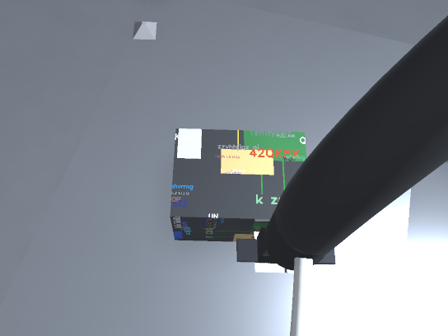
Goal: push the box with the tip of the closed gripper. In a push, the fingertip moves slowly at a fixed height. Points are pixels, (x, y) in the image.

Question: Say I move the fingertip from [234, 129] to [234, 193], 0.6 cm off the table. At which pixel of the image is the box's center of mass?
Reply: [237, 188]

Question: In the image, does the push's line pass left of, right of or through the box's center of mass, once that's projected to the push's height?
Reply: Through it

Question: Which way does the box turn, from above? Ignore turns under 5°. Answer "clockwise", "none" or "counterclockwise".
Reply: none
